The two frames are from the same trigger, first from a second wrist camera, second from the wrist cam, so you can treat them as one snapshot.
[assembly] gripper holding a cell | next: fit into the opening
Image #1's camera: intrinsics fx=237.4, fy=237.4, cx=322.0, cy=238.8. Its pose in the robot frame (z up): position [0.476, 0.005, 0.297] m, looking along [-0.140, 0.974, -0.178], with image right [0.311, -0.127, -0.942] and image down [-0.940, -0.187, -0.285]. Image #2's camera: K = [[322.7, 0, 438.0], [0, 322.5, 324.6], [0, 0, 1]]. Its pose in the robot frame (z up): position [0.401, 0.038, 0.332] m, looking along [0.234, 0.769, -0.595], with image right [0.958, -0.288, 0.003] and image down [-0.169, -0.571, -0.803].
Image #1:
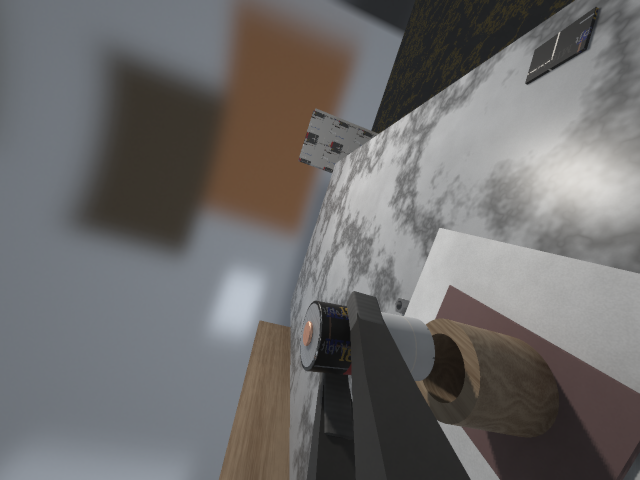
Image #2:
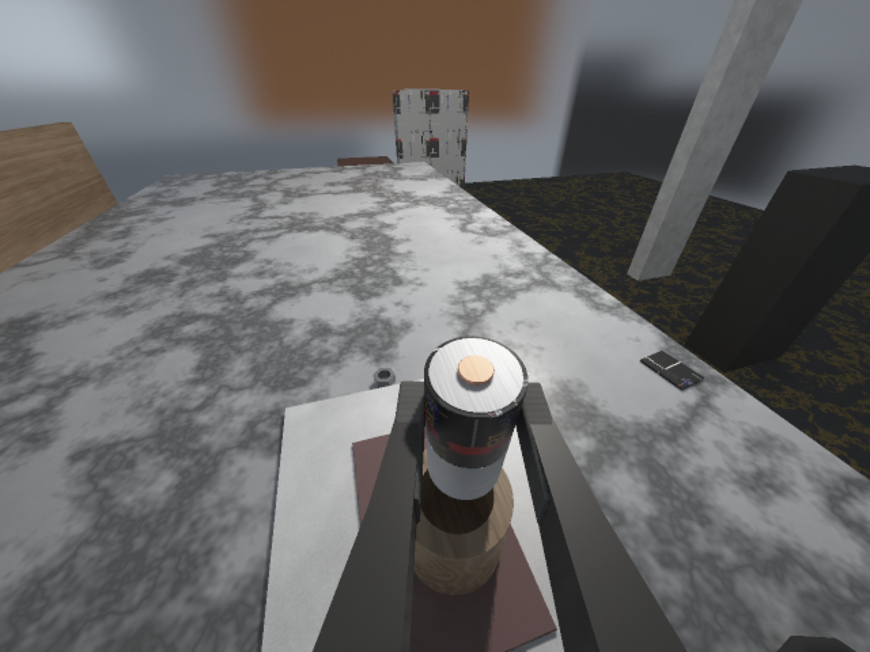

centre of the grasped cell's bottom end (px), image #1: [413, 347]
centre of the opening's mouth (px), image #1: [439, 366]
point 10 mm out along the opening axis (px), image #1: [420, 361]
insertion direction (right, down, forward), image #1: [0.94, 0.29, 0.18]
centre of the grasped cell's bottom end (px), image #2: [463, 461]
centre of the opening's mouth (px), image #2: [456, 492]
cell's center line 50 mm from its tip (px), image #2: [475, 371]
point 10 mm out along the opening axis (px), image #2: [457, 477]
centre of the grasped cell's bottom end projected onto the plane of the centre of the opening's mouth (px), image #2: [462, 479]
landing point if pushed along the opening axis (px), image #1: [437, 353]

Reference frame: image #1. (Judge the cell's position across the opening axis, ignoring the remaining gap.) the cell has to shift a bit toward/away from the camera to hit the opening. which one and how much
toward, 1 mm

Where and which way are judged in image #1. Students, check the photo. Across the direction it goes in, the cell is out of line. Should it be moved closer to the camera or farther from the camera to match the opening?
Closer

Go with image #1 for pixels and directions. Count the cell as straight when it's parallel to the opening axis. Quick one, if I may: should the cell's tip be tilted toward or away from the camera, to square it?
Toward

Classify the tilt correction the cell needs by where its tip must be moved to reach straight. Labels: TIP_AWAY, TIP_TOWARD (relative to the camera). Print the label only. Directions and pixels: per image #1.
TIP_TOWARD

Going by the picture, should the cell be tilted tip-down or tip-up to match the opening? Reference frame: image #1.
tip-down

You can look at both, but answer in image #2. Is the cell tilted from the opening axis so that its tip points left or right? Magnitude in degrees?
left, 1°
